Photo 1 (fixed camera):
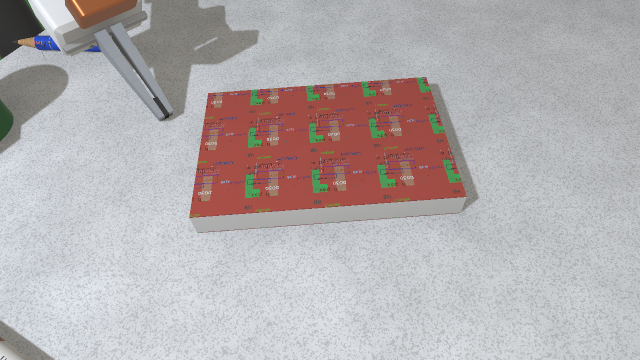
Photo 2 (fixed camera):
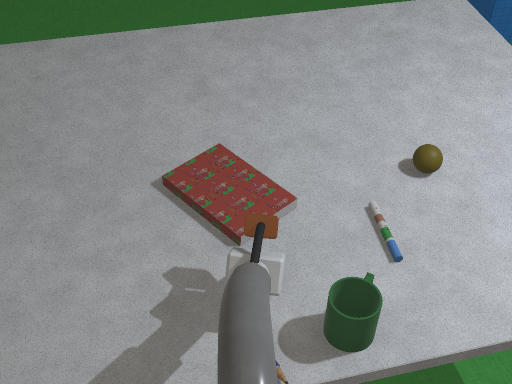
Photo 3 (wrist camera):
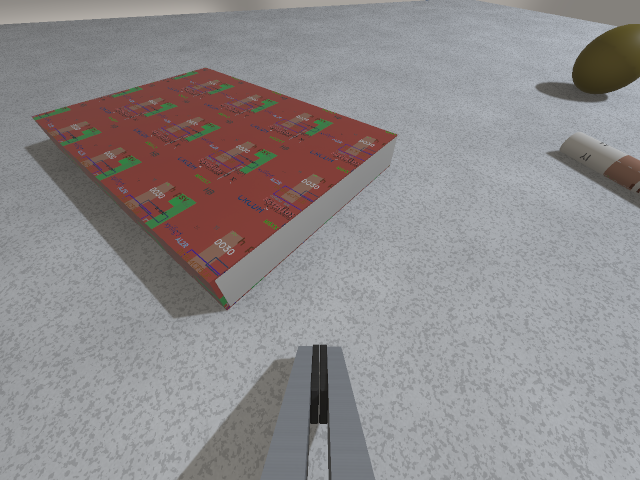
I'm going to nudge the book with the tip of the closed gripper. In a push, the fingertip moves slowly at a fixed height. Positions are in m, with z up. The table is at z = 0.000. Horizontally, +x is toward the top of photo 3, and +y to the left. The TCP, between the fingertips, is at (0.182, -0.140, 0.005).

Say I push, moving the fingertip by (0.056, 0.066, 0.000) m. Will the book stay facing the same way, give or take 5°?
No.
